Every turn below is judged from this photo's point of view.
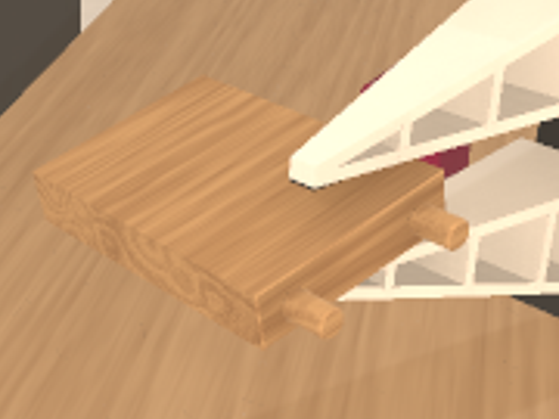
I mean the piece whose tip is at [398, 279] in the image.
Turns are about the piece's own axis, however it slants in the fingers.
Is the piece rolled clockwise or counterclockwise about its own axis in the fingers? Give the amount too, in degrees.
Counterclockwise, 13°
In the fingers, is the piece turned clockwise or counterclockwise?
Counterclockwise
